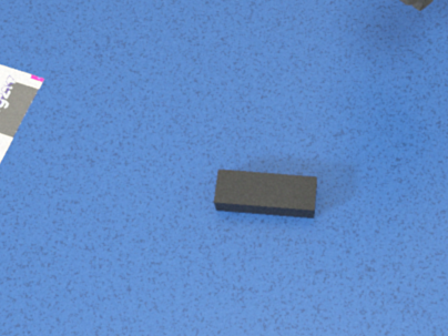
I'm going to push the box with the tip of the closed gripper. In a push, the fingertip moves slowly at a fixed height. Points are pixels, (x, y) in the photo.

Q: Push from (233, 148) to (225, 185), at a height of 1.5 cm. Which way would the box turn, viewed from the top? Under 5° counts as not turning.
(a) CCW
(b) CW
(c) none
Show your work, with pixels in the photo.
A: In the photo, it goes mostly down.
The center of mass is at (266, 193).
The push's line passes left of the center of mass.
Pushing down, left of the center of mass, turns it counterclockwise.
Answer: a
